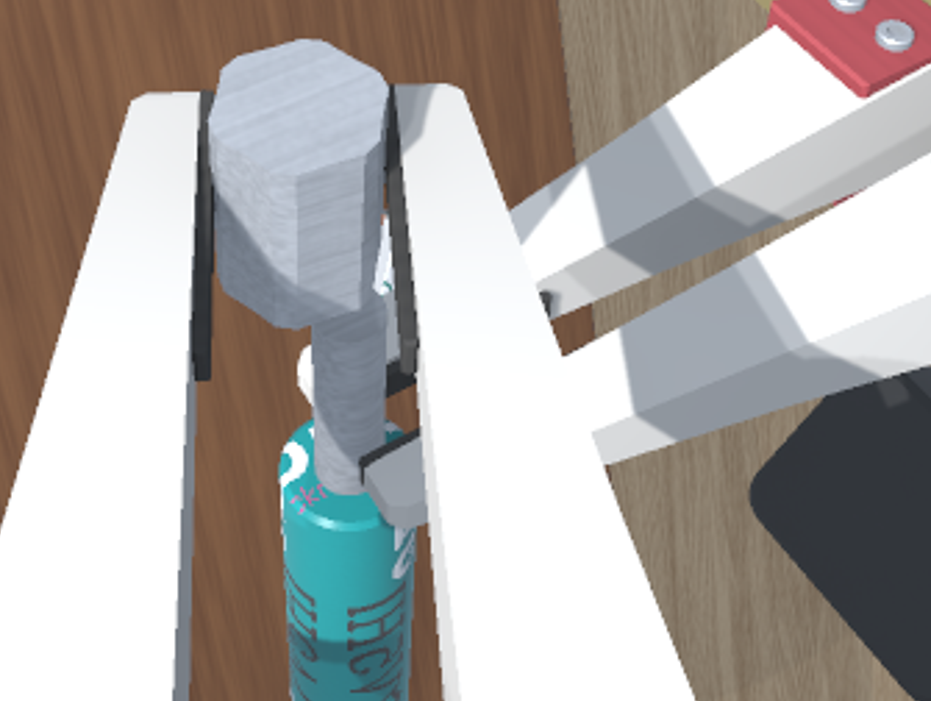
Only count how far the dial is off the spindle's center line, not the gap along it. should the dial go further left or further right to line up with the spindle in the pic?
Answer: further right
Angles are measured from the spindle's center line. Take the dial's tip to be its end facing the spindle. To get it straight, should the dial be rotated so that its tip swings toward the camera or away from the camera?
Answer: Toward the camera
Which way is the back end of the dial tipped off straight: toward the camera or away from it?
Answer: The back end is tipped toward the camera.
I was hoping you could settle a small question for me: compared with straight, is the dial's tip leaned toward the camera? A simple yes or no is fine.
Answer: No
